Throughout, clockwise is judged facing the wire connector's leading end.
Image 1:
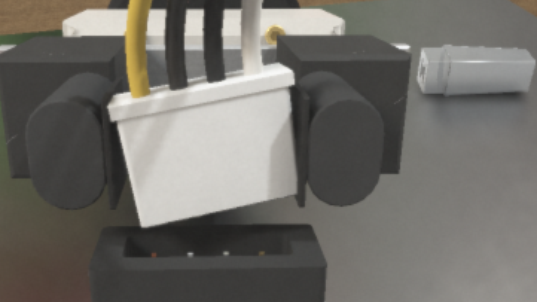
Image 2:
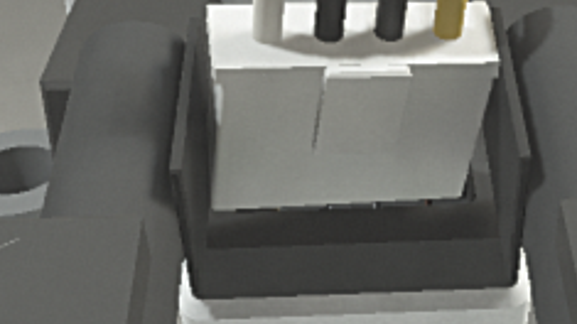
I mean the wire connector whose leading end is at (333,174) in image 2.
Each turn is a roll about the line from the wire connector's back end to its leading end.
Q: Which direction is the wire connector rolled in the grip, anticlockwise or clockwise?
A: Clockwise
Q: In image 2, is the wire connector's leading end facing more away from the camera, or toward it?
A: Away
